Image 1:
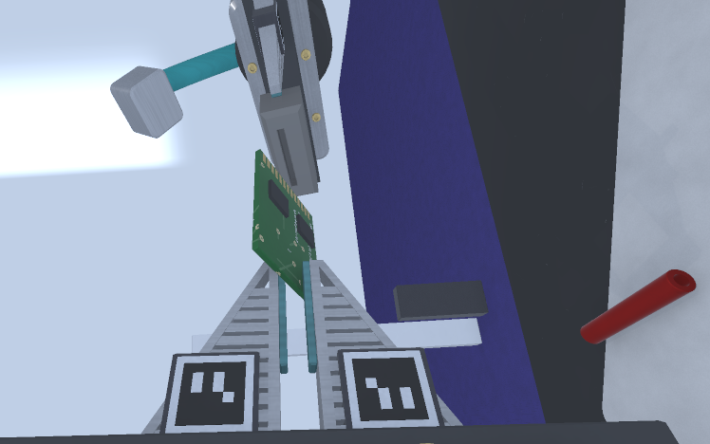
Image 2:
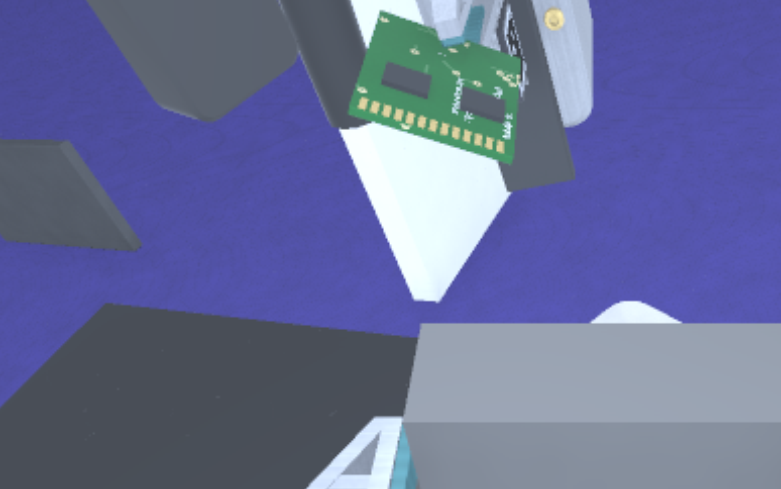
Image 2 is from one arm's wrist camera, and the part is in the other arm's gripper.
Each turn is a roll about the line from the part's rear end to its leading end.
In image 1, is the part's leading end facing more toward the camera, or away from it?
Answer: Away

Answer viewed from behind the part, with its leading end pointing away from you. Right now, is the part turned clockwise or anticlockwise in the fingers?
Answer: Anticlockwise

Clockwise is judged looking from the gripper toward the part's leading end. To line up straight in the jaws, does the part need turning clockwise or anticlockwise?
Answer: Clockwise

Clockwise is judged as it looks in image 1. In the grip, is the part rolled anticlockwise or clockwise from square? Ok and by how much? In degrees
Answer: Anticlockwise, 32°
